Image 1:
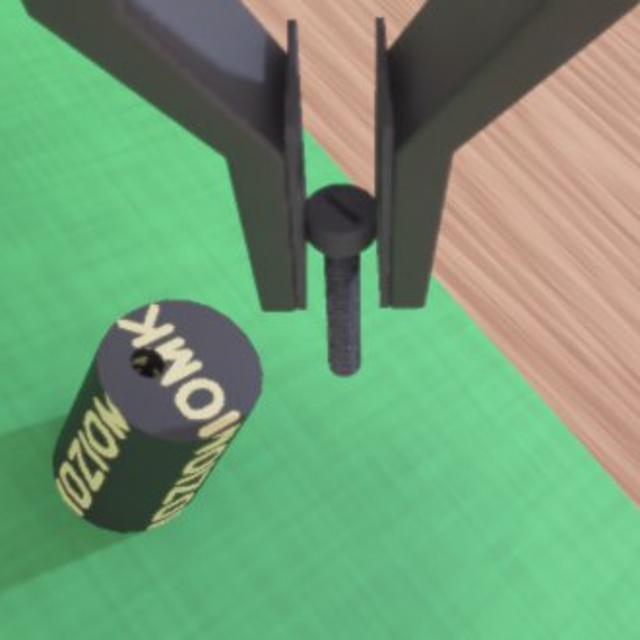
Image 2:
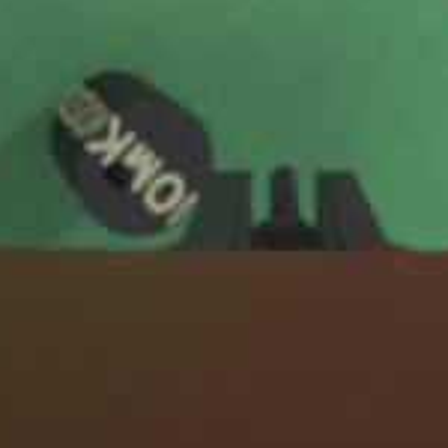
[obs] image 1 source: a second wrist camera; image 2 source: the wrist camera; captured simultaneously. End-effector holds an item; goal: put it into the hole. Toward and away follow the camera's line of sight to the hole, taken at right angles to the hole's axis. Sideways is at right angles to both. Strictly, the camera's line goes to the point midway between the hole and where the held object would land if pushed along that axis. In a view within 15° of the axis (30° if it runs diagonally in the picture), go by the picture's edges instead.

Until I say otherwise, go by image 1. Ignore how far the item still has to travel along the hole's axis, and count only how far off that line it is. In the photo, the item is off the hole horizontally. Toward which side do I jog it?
The left side
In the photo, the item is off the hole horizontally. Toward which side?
The right side
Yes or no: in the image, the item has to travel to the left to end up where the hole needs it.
Yes
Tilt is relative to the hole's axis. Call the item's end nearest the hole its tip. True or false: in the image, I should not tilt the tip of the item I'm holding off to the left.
False
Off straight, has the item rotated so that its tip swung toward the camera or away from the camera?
Away from the camera
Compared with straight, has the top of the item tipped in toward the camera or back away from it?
It has tipped 11 degrees in toward the camera.
